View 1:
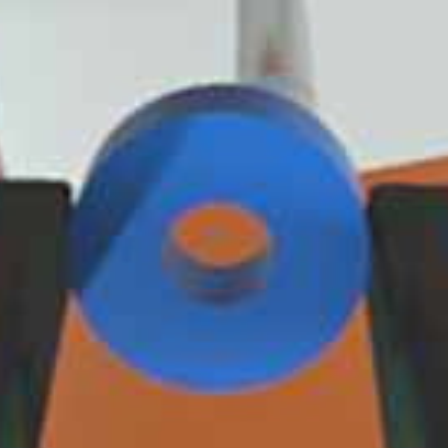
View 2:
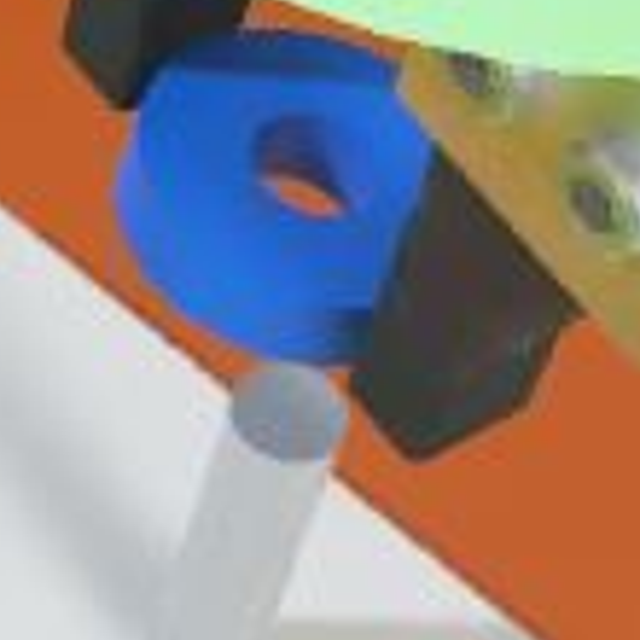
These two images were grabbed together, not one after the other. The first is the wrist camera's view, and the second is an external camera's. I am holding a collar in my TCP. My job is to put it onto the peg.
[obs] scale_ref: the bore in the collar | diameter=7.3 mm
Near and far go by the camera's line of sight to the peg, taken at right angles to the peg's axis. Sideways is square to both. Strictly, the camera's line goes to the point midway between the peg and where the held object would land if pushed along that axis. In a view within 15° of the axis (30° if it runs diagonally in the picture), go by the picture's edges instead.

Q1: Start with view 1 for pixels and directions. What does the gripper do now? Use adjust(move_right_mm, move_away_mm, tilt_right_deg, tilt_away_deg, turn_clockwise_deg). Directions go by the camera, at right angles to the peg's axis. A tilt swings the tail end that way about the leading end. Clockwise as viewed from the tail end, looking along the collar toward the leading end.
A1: adjust(4.0, 0.0, 1, 9, 0)
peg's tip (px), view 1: (275, 111)
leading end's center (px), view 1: (222, 216)
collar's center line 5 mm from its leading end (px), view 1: (218, 253)
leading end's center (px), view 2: (289, 226)
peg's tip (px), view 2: (288, 412)
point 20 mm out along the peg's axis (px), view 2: (359, 213)
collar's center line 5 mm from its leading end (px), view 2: (316, 167)
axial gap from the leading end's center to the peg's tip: 14 mm
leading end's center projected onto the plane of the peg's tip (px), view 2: (244, 361)
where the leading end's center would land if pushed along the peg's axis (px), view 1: (225, 111)
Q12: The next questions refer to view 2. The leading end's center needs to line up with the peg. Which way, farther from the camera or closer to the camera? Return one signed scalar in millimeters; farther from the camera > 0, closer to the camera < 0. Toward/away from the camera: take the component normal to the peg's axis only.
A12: -2
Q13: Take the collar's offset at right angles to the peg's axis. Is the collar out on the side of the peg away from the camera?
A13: Yes
